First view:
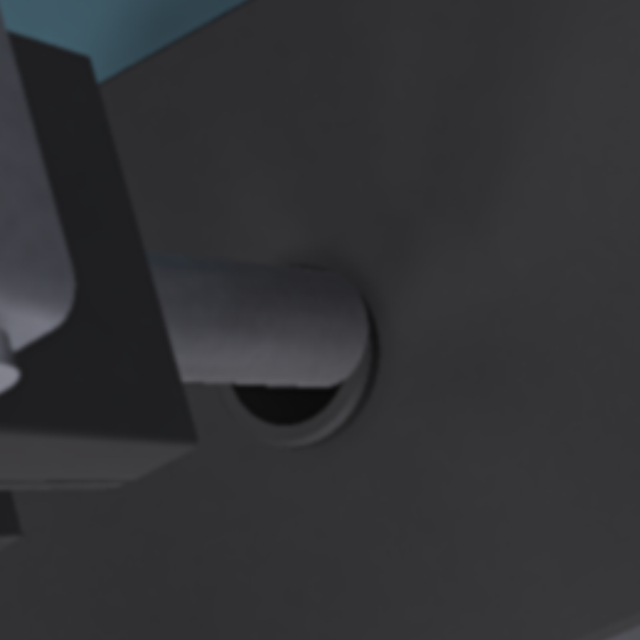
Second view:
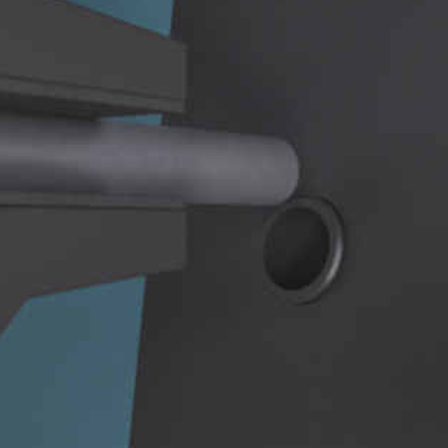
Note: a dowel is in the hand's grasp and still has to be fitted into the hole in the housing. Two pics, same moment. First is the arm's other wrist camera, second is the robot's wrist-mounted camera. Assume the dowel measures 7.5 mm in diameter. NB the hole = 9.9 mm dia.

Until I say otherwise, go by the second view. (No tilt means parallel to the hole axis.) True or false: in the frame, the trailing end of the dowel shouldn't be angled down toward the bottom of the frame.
True

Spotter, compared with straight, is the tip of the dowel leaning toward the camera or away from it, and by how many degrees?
Away from the camera, 2°

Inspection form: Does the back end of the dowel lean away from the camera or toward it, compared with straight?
The back end leans 2° toward the camera.

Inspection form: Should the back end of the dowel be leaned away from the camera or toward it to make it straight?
The back end should be leaned 2° away from the camera.

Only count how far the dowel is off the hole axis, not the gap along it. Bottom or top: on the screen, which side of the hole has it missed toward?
top
